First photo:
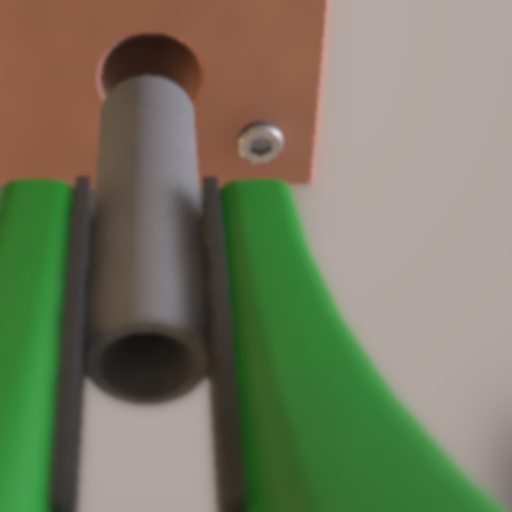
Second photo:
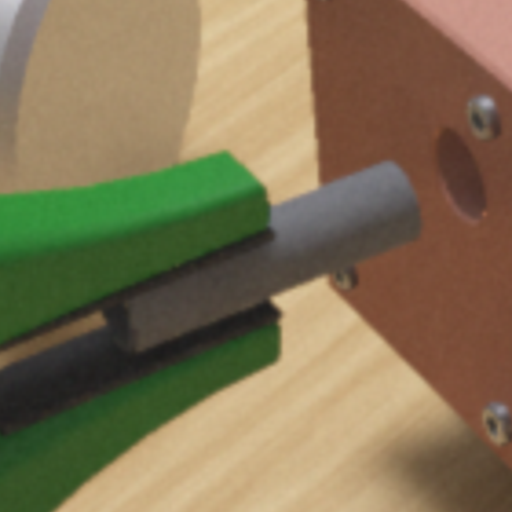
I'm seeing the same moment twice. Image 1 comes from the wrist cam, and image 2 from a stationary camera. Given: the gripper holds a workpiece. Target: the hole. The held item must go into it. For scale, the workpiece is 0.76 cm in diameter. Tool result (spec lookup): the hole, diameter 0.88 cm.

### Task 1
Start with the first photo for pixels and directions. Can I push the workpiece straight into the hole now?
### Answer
Yes. It's lined up and straight, so push it straight in.
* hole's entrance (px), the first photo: [151, 80]
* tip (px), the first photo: [147, 116]
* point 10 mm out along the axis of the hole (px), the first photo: [151, 142]
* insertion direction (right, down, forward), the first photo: [-0.01, -0.43, 0.91]
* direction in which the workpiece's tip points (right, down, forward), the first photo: [0.00, -0.43, 0.90]
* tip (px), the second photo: [400, 201]
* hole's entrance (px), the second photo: [458, 175]
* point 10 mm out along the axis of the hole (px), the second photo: [362, 212]
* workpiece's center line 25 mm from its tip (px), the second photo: [149, 299]
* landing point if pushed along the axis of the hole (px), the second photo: [458, 178]
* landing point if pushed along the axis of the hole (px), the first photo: [147, 79]
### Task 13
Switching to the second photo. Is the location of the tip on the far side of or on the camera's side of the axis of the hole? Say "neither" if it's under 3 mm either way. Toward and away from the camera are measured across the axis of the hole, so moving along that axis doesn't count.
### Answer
neither
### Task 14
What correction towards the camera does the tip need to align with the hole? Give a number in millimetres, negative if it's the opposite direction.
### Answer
+0.2
